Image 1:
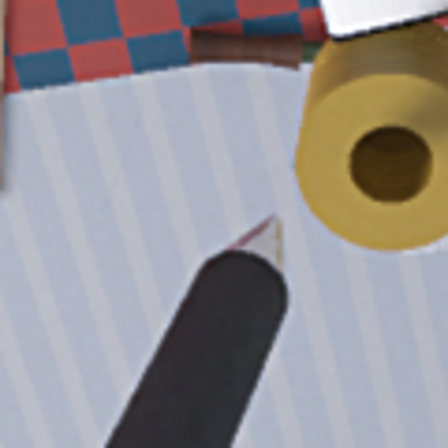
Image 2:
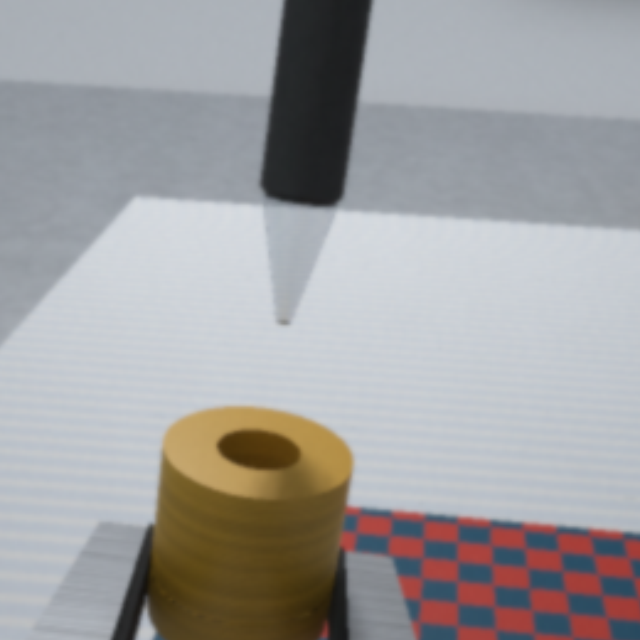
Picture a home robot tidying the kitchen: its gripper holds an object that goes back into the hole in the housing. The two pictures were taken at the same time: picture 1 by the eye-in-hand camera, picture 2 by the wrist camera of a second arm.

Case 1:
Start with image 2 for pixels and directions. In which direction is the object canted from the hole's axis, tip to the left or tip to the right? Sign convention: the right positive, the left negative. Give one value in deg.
0

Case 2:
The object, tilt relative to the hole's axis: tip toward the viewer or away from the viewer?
Toward

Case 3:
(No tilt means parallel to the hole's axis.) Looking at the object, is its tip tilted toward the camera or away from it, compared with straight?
toward

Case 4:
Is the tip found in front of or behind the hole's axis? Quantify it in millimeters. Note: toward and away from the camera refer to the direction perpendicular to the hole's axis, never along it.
Behind, 14 mm
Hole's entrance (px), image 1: [390, 165]
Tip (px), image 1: [274, 222]
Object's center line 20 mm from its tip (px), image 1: [235, 306]
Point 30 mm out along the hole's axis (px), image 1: [385, 276]
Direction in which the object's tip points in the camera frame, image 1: [0.22, -0.43, 0.88]
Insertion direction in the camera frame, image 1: [0.09, -0.40, 0.91]
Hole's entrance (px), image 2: [259, 449]
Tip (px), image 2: [283, 322]
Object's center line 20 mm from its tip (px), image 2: [304, 170]
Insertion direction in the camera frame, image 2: [-0.15, 0.92, 0.37]
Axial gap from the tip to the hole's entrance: 12 mm
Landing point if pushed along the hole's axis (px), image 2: [272, 403]
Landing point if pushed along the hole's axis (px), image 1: [282, 182]
